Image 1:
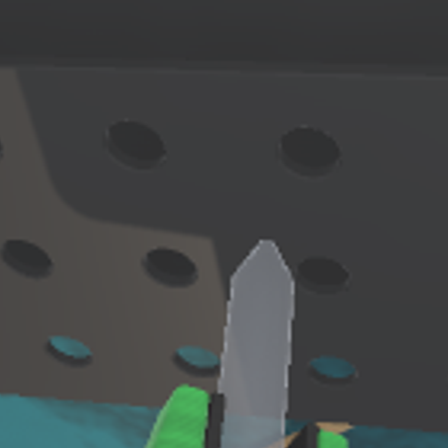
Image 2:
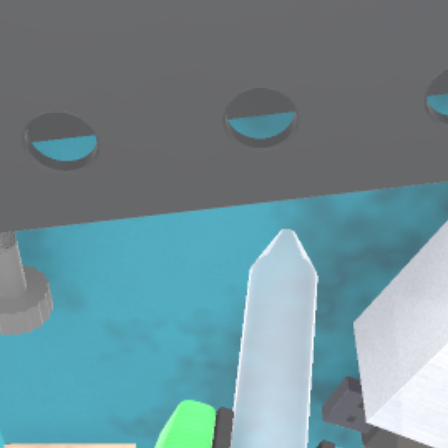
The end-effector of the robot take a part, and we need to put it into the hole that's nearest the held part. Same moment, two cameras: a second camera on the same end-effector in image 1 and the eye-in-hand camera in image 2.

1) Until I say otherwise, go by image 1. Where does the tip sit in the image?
[266, 244]
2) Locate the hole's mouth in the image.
[308, 154]
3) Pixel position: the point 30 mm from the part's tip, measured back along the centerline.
[251, 405]
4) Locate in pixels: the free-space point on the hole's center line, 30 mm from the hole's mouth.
[276, 291]
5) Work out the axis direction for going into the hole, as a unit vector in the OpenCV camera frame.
[0.16, -0.80, 0.57]
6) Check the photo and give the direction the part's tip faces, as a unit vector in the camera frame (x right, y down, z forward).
[0.05, -0.79, 0.62]
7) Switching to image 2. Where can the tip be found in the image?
[287, 234]
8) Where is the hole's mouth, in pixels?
[261, 120]
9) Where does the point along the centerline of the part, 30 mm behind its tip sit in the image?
[271, 410]
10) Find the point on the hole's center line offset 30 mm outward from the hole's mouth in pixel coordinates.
[269, 256]
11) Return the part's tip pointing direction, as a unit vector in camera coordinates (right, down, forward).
[0.05, -0.79, 0.62]
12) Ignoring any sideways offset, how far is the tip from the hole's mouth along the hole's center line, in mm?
23.2 mm
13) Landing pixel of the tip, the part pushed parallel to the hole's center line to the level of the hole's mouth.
[278, 133]
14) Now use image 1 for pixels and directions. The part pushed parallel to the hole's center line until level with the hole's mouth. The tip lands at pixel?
[293, 141]
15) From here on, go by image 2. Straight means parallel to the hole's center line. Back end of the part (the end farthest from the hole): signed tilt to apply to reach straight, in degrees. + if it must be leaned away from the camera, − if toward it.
-2°
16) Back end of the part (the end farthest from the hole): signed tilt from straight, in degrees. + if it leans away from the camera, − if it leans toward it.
2°
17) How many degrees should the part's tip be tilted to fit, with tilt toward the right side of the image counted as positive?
-7°
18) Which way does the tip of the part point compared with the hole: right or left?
Right
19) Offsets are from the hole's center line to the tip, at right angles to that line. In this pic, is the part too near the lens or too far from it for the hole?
Too far
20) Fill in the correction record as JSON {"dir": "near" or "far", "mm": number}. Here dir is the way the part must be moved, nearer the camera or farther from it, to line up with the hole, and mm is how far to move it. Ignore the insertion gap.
{"dir": "near", "mm": 2.4}
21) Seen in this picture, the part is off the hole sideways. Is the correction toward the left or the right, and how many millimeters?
Toward the left, 2.5 mm
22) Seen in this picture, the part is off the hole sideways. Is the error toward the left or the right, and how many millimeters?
Toward the right, 2.5 mm
